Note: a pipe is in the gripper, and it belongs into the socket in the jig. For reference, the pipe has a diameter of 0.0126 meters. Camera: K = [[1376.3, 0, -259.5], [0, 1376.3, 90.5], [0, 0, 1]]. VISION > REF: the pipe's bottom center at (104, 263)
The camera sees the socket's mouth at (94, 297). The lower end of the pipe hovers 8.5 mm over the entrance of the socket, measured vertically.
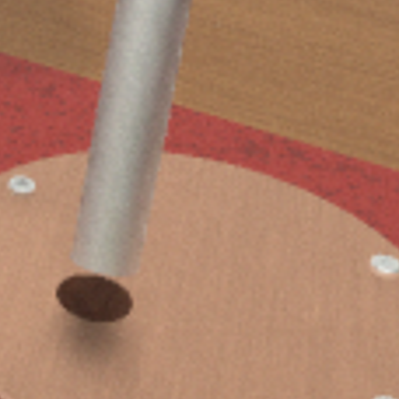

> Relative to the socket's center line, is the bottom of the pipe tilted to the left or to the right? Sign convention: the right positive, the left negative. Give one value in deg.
0
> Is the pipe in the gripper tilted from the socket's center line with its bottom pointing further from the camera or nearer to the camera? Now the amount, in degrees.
18 degrees nearer
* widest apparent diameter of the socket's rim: 78 px
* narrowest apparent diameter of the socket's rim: 46 px
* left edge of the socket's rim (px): (56, 289)
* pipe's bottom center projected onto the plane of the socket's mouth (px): (98, 298)
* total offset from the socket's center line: 0.7 mm
